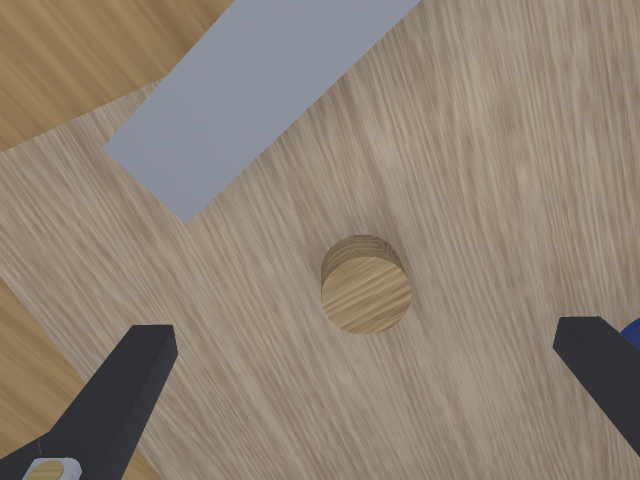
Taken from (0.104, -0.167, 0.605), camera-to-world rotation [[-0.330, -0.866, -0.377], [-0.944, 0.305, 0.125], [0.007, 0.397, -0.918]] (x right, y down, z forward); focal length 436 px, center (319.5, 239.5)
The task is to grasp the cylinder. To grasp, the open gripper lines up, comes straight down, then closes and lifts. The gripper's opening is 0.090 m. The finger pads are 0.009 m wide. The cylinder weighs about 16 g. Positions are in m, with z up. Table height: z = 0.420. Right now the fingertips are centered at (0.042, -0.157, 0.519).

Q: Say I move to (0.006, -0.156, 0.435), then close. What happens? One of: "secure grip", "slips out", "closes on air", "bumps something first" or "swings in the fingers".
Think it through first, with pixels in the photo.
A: Open fingertips: (265, 289) and (467, 285)
Their height above the table: 0.015 m
Way in: clear.
The fingers overlap it by 0.009 m from their tips.
Width at the pads: 0.037 m
Once gripped, the pads press on it head-on.
Weight: about 16 g
Center of mass: (363, 283), 0.000 m horizontally from the middle of where it's gripped
The pads can hold that.
Answer: secure grip
